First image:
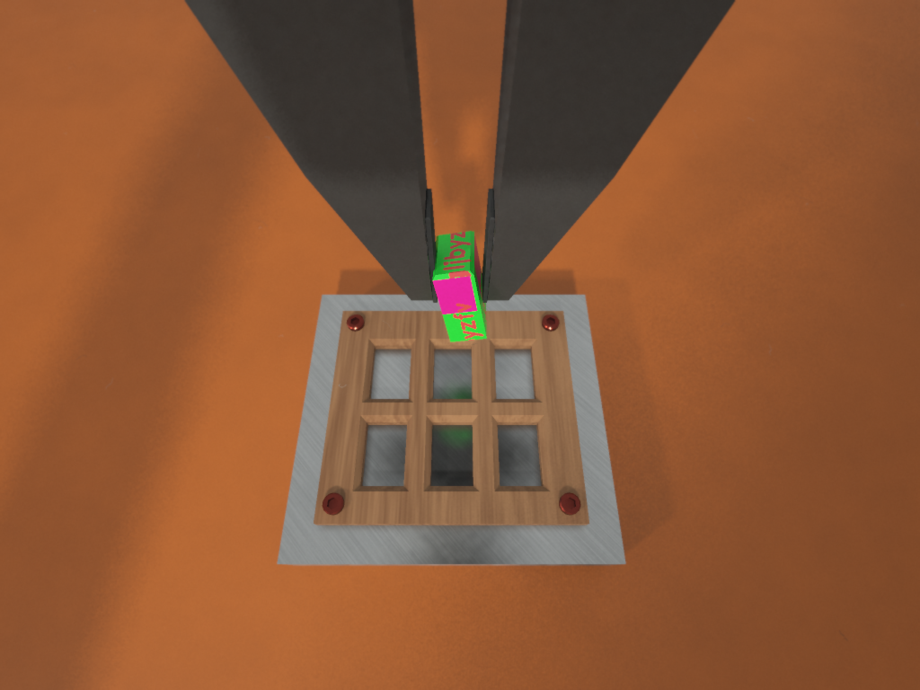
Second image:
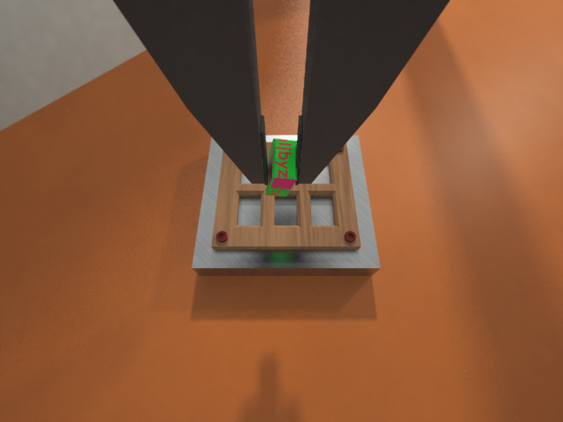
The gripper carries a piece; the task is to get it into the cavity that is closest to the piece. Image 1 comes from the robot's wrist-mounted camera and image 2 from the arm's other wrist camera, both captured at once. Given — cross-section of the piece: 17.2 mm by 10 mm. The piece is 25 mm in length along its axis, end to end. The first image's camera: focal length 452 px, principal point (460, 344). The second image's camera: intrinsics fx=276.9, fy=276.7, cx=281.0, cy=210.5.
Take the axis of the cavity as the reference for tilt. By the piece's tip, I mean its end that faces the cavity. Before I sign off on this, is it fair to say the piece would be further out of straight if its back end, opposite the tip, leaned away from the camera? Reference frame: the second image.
No
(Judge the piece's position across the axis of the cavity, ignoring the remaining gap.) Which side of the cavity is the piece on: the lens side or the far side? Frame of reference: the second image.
the lens side
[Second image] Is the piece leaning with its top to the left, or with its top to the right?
Top to the right
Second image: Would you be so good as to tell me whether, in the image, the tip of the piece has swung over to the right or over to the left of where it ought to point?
It has swung 10° over to the left.
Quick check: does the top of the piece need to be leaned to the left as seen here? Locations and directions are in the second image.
Yes.
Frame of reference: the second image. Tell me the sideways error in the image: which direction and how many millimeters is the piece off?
Left, 5.2 mm
